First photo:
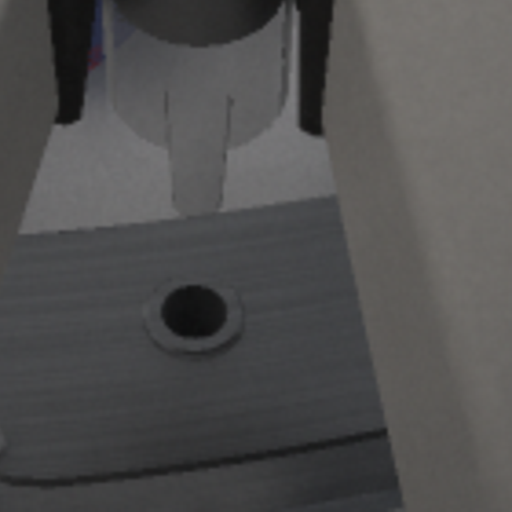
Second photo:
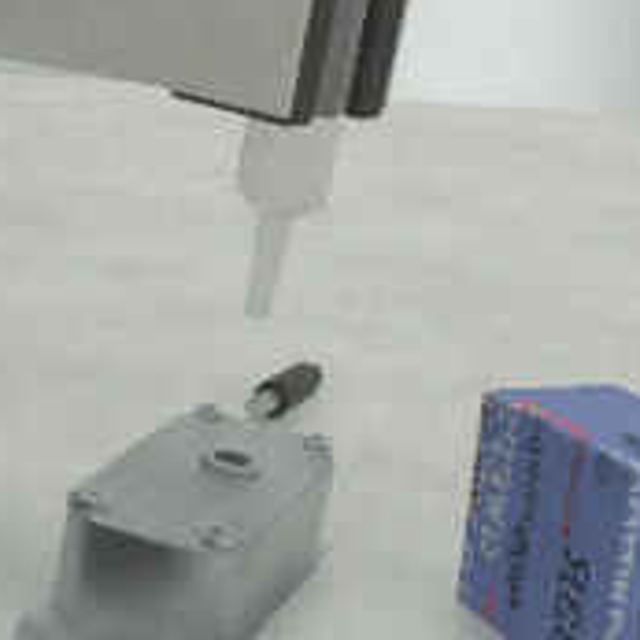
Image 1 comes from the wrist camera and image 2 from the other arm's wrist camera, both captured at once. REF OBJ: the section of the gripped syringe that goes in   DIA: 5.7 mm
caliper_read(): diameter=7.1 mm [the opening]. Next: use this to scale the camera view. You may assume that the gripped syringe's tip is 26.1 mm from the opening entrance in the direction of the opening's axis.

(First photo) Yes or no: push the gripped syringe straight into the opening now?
Yes. It's lined up and straight, so slide it straight in.
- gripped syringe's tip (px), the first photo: (197, 200)
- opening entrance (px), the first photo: (194, 312)
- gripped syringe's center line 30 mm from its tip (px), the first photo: (198, 14)
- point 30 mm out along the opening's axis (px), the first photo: (194, 176)
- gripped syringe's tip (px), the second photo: (256, 314)
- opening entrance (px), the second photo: (231, 457)
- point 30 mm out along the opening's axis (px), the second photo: (263, 292)
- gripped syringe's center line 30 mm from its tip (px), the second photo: (291, 136)
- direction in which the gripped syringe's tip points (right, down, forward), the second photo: [-0.15, 0.90, 0.41]
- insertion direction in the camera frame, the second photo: [-0.15, 0.90, 0.41]
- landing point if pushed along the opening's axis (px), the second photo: (229, 457)
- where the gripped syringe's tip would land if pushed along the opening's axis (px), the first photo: (197, 314)
